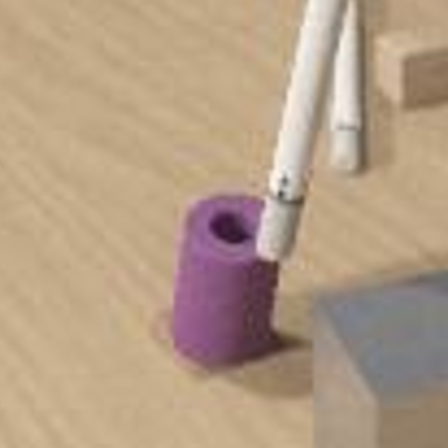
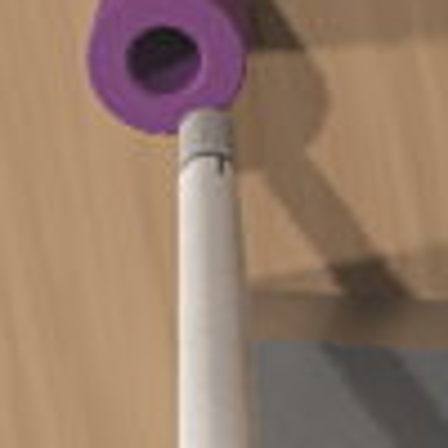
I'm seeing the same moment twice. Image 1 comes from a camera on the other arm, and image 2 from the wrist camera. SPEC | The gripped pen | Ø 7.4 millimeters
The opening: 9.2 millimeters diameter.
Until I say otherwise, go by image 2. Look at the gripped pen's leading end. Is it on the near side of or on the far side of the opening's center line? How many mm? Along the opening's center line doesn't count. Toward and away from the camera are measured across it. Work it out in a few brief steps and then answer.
Image 2: leading end at [206, 132], opening at [165, 62]
Image 1: leading end at [274, 252], opening at [235, 225]
Let g be the gap along the axis, d the offset away from image 2's camera, and s the offset to the right in image 2
s ≈ 6.4 mm
In image 2 it looks 8.0 mm out along the axis: 0.36 g + 0.93 d - 0.04 s = 8.0
In image 1 it looks -4.3 mm out along the axis: 0.75 g - 0.64 d + 0.16 s = -4.3
Solving: g = 0.4 mm, d = 8.7 mm
Answer: far side, 8.7 mm

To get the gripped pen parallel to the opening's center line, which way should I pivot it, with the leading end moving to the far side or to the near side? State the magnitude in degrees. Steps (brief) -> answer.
If it were straight, the gripped pen would be seen about 23° from end-on
It's seen about 22° from end-on
Its rear end leans 23 - 22 = 1° to the near side, so its leading end points to the far side
Answer: near side, 1°

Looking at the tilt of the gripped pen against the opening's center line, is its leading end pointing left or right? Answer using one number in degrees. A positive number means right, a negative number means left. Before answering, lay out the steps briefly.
Leading end at [206, 132]
50 mm back along its center line: [214, 312]
If it were straight, that would be at [188, 318]
The difference has a component of 24.3 px right
At about 9.64 px/mm, that's 24.3 / 9.64 = 2.5 mm
Its rear end leans asin(2.5 / 50) = 3° that way, so its leading end points left
Answer: -3
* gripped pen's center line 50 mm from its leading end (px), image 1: [319, 43]
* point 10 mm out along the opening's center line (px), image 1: [241, 187]
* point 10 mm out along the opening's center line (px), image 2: [160, 91]
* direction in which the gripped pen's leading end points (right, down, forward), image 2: [-0.05, -0.35, 0.93]
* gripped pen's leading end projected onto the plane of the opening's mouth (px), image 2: [207, 131]
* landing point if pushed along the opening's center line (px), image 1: [274, 253]

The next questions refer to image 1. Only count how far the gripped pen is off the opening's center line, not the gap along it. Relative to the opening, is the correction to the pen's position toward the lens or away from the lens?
Away from the lens

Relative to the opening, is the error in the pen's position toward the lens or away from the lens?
Toward the lens

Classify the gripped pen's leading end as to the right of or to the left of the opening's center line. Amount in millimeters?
right, 8.4 mm

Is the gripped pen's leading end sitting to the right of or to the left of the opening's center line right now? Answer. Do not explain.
right
